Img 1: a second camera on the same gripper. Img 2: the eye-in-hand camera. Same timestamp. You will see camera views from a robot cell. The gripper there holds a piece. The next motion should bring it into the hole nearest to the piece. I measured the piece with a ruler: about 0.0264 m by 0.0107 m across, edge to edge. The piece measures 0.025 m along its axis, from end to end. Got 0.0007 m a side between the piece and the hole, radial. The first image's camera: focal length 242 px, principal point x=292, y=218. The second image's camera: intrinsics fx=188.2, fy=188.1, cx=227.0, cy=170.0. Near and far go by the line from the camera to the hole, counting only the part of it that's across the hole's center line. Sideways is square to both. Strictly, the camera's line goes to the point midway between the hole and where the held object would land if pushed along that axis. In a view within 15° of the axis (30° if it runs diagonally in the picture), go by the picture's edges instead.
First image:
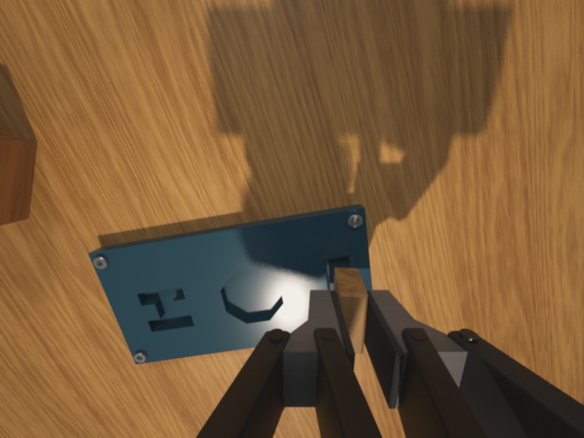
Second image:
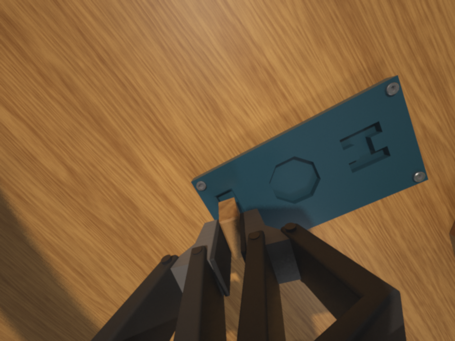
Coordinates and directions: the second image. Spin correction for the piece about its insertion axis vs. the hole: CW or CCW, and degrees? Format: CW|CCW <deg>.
CCW 10
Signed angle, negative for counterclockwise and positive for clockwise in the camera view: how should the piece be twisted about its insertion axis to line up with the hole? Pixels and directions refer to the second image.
-10°
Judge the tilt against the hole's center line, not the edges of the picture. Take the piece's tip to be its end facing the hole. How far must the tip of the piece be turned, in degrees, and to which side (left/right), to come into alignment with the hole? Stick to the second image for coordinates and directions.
6 degrees, right
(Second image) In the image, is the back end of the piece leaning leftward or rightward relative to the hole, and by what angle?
Rightward, 6°
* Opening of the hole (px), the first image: x=341, y=283
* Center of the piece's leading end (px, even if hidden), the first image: x=344, y=292
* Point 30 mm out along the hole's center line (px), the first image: x=355, y=323
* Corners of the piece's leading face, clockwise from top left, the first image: x=336, y=268, x=354, y=269, x=352, y=315, x=334, y=314
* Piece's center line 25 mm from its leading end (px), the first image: x=351, y=325
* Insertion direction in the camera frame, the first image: [0.00, -0.27, 0.96]
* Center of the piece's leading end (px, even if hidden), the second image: x=232, y=215
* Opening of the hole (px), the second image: x=232, y=209
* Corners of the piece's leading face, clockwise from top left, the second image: x=220, y=202, x=233, y=198, x=244, y=228, x=232, y=232
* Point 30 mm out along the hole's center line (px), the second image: x=231, y=235
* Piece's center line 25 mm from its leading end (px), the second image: x=236, y=239
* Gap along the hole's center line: 8.2 mm
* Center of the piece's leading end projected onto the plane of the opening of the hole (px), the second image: x=232, y=210
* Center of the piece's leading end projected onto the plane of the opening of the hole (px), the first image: x=341, y=283
